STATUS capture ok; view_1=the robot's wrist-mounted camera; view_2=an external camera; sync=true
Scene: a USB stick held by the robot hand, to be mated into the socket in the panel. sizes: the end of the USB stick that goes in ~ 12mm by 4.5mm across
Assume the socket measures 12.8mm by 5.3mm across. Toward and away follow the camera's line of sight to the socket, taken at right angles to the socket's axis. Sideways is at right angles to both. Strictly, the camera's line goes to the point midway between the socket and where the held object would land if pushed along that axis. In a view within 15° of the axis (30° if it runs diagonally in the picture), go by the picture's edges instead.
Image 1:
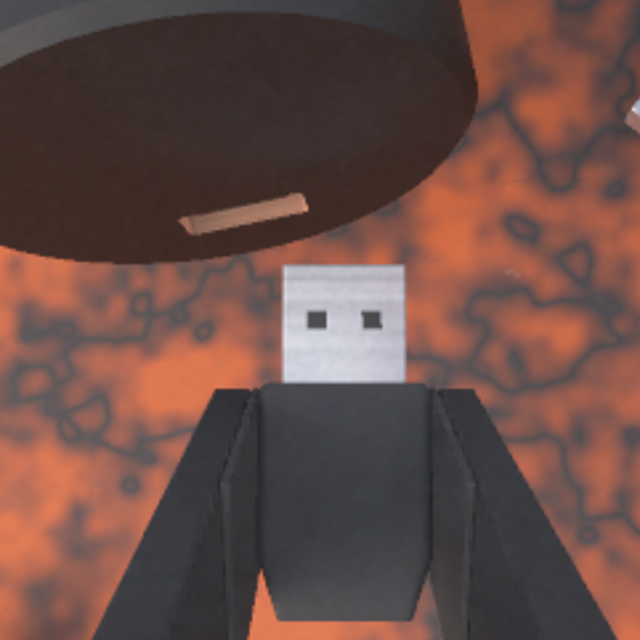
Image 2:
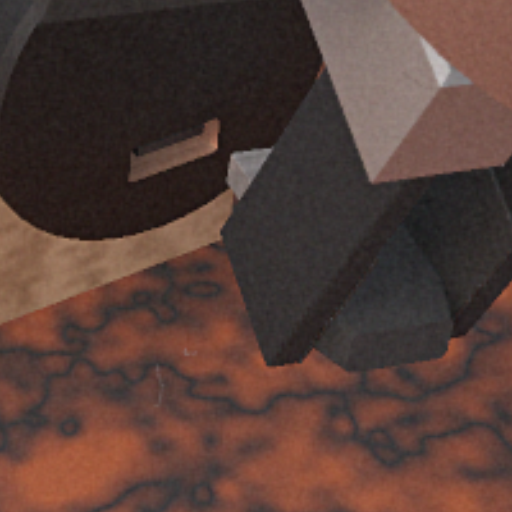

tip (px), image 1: (344, 269)
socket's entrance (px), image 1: (244, 214)
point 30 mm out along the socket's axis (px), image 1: (293, 502)
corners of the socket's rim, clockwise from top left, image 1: (177, 218), (301, 192), (308, 210), (191, 235)
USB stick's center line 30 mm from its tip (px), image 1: (344, 572)
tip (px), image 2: (272, 160)
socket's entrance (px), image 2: (174, 150)
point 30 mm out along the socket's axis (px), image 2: (316, 296)
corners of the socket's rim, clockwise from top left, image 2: (130, 149), (219, 117), (217, 150), (129, 183)
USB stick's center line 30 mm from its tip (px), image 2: (382, 321)
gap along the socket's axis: 8 mm
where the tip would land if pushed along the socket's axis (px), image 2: (236, 124)
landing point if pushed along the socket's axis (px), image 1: (330, 194)

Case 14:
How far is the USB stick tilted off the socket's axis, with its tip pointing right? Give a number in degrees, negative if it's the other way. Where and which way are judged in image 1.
10

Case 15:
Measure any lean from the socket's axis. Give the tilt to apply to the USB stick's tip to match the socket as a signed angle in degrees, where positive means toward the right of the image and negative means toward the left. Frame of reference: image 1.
-10°

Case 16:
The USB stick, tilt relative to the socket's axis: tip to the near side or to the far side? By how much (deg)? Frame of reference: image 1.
near side, 1°

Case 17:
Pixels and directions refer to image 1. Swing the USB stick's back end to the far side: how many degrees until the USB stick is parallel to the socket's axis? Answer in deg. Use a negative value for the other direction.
-1

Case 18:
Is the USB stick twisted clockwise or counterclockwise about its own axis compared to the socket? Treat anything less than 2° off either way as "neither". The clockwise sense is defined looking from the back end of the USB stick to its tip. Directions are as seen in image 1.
clockwise

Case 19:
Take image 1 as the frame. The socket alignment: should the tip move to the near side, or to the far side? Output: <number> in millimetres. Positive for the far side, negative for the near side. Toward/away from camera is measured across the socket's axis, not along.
1

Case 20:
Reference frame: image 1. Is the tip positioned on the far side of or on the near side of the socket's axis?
near side

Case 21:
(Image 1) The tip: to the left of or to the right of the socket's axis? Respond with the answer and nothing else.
right
